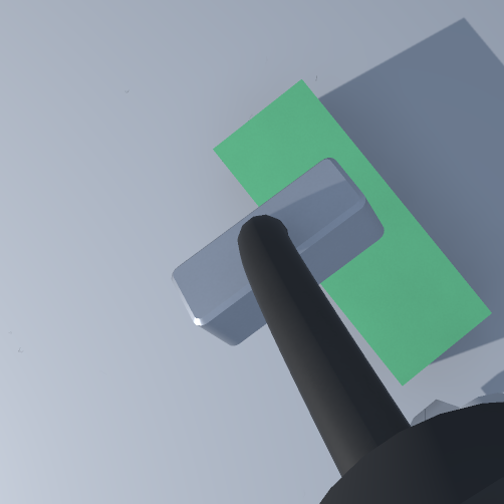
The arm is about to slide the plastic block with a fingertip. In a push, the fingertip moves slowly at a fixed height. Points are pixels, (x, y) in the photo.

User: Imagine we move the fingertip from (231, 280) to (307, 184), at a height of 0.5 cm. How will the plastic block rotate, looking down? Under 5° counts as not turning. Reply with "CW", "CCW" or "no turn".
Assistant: CW
